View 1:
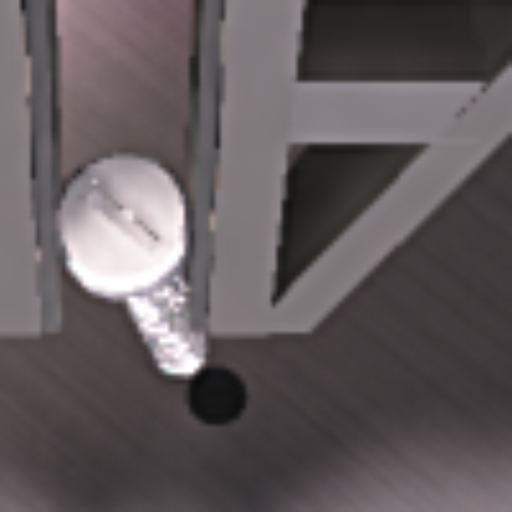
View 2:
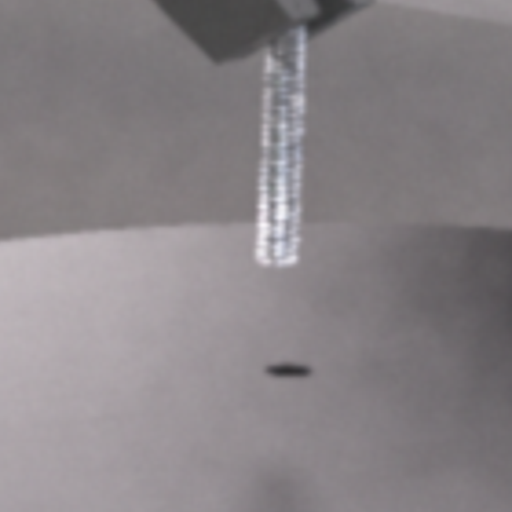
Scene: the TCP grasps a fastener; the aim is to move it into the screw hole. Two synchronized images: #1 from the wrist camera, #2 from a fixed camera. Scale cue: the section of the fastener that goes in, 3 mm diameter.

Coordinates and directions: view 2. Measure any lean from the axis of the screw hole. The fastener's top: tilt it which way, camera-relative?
Away from the camera.
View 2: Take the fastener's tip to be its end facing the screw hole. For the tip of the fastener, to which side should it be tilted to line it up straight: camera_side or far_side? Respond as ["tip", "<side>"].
["tip", "camera_side"]
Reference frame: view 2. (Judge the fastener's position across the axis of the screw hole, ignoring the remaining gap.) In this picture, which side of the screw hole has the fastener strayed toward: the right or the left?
It has strayed toward the left.
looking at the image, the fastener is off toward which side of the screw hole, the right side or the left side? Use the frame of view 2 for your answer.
the left side
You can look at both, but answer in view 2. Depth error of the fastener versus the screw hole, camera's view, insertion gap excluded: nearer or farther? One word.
nearer
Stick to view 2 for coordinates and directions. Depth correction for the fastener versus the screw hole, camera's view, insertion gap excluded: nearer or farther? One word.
farther
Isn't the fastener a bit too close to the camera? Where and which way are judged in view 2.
Yes
